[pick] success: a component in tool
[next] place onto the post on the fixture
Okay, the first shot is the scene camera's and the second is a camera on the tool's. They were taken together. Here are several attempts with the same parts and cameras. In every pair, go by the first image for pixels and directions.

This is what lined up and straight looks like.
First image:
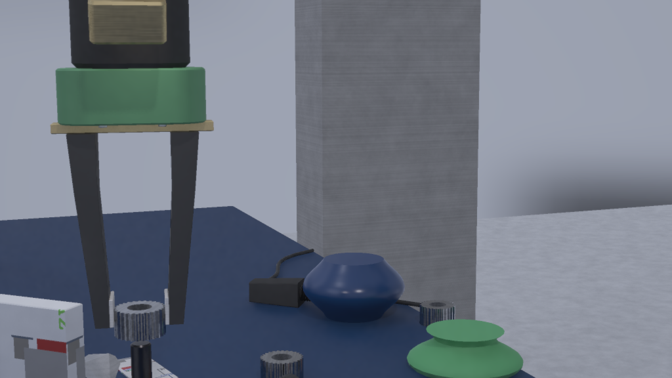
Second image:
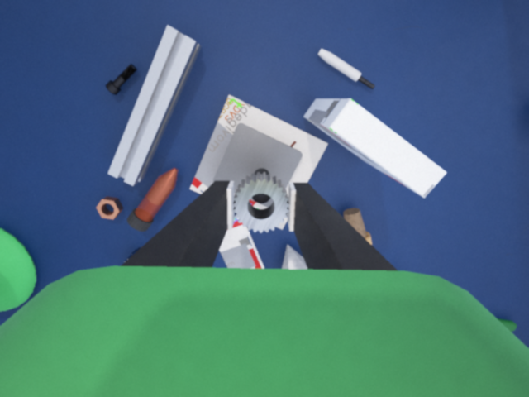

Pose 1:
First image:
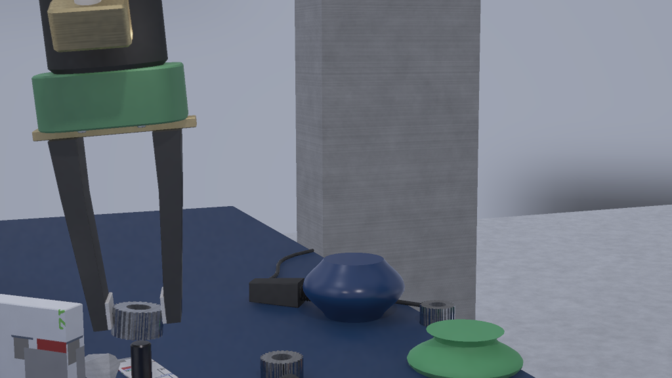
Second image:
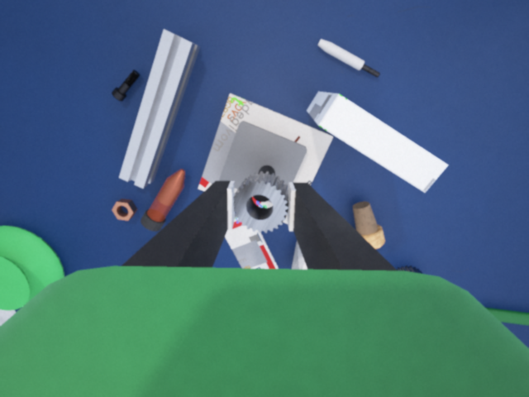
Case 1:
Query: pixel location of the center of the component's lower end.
x=137, y=334
